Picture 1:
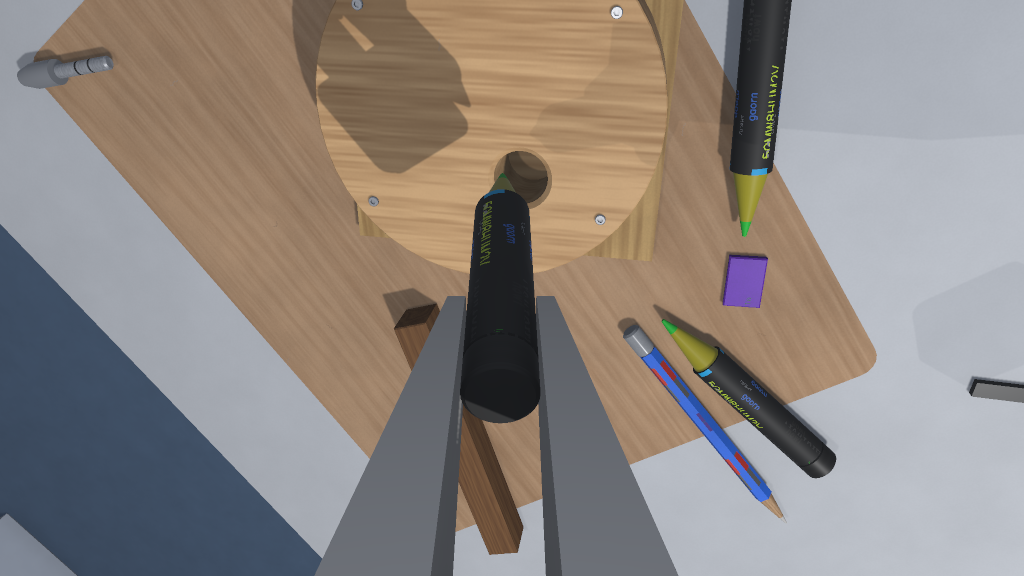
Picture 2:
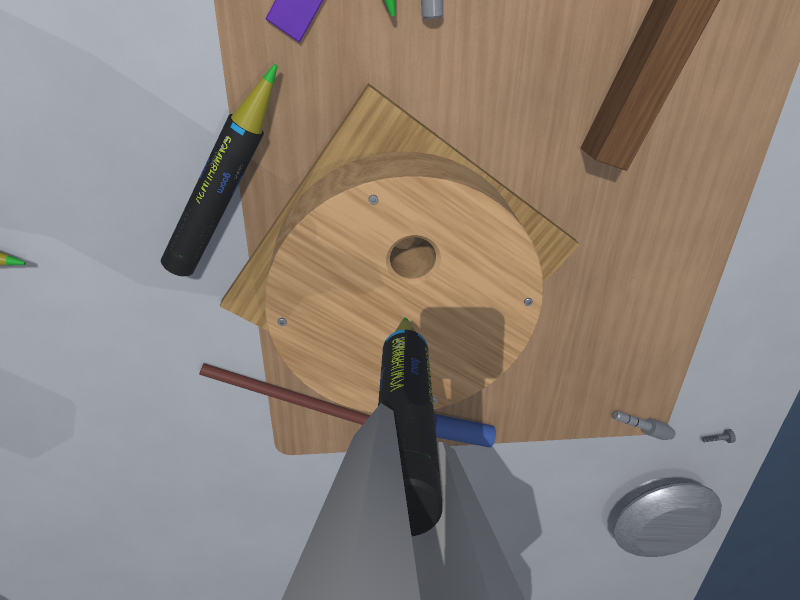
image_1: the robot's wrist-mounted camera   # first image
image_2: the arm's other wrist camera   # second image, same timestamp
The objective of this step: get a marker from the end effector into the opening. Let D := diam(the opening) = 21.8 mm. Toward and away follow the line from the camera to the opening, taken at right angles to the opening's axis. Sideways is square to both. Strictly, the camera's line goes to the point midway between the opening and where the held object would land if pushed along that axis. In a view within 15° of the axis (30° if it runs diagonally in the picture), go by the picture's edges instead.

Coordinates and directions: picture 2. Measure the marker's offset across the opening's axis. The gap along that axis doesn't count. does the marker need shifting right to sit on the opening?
yes
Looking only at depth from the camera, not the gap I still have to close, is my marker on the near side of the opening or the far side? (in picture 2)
It's on the far side.
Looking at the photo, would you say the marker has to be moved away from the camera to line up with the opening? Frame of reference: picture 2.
No
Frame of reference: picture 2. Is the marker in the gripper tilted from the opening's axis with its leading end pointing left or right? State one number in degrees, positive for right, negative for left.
3
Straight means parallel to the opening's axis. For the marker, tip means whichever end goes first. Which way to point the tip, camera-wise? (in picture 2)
Toward the camera.
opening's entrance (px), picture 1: [519, 179]
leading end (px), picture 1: [502, 175]
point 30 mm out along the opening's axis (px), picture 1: [505, 205]
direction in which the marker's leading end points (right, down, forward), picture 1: [0.00, -0.56, 0.83]
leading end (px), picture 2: [405, 319]
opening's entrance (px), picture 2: [413, 260]
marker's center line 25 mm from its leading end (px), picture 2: [405, 344]
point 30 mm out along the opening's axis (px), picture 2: [421, 293]
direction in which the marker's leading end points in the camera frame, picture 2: [0.00, -0.35, 0.94]
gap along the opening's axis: 33.8 mm
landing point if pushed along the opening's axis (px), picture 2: [398, 279]
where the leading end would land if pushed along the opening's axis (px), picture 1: [519, 148]
